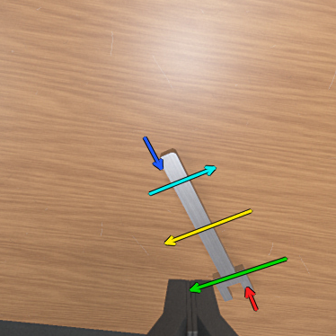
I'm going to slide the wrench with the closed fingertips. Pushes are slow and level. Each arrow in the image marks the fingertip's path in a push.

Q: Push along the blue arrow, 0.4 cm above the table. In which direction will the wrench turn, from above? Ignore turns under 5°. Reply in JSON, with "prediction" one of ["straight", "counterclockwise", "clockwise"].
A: {"prediction": "straight"}
